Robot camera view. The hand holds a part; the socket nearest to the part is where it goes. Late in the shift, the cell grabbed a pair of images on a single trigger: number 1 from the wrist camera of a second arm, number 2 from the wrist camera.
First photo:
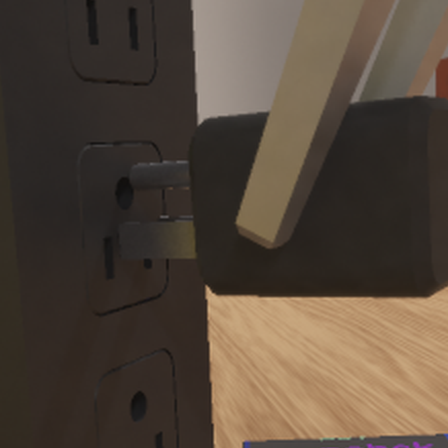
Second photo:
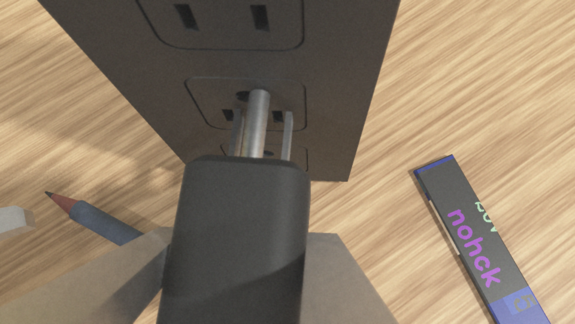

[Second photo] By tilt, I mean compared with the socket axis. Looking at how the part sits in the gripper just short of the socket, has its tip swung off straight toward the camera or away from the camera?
Its tip has swung 1.6° away from the camera.
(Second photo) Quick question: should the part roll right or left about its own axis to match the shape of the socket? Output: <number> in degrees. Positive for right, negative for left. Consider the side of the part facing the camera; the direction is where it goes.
0.0
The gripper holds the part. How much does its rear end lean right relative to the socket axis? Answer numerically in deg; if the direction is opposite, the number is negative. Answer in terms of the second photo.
-2.3
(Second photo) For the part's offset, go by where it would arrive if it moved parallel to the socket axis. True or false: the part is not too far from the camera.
True
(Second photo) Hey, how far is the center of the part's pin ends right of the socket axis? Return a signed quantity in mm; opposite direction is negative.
2.8
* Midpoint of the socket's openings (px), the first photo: (126, 225)
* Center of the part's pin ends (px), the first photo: (137, 210)
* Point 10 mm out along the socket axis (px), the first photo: (174, 225)
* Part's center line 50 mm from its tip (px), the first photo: (402, 197)
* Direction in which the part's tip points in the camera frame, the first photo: [-0.87, -0.02, 0.49]
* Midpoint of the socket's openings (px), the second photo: (250, 107)
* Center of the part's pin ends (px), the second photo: (262, 104)
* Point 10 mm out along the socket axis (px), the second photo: (247, 145)
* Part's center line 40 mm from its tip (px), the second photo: (241, 274)
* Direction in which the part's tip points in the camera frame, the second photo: [0.09, -0.94, 0.34]
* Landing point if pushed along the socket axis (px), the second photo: (262, 103)
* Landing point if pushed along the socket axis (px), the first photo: (135, 210)
